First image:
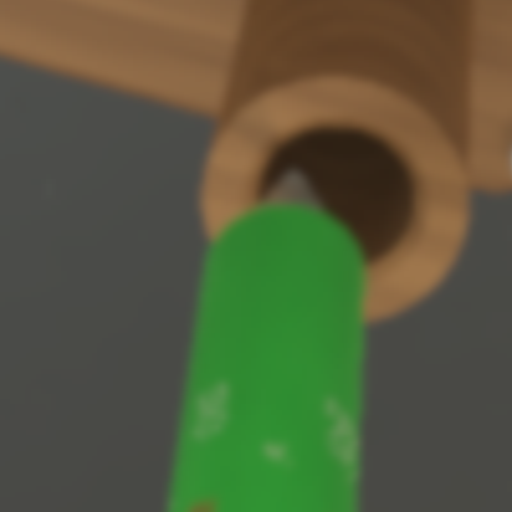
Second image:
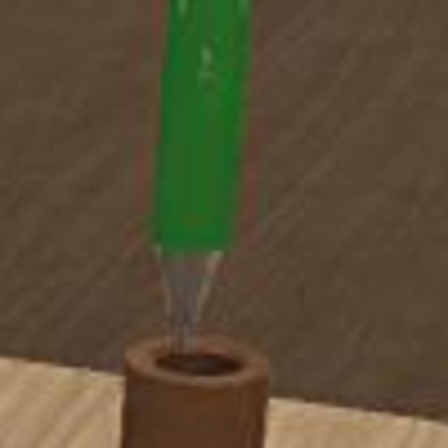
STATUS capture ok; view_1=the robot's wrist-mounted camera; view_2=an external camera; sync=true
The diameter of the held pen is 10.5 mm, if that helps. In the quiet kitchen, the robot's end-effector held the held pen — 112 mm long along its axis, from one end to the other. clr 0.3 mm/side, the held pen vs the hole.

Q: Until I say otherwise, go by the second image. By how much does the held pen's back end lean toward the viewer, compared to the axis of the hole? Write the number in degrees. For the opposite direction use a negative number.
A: 3

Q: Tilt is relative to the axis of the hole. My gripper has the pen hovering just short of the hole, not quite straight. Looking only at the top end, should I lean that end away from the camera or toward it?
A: Away from the camera.

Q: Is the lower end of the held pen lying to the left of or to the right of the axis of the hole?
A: Left

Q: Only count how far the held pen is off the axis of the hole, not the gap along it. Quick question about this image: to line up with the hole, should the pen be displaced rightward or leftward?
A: It should be displaced rightward.

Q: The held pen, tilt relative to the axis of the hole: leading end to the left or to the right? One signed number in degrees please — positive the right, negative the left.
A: -1

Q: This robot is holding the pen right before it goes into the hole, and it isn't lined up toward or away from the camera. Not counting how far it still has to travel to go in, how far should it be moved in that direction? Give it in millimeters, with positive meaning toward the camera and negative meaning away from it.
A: +3 mm
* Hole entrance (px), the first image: [335, 203]
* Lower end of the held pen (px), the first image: [294, 178]
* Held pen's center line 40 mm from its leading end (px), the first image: [267, 463]
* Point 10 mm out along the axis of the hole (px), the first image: [328, 260]
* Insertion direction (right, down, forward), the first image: [0.00, -0.47, 0.88]
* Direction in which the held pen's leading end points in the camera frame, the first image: [-0.02, -0.51, 0.86]
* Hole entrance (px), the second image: [197, 359]
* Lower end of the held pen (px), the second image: [180, 350]
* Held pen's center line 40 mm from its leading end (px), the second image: [204, 56]
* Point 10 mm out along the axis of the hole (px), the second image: [203, 286]
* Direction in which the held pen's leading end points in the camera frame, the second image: [-0.03, 0.90, 0.45]
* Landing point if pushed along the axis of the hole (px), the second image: [180, 351]
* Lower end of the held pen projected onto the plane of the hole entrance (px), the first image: [294, 177]
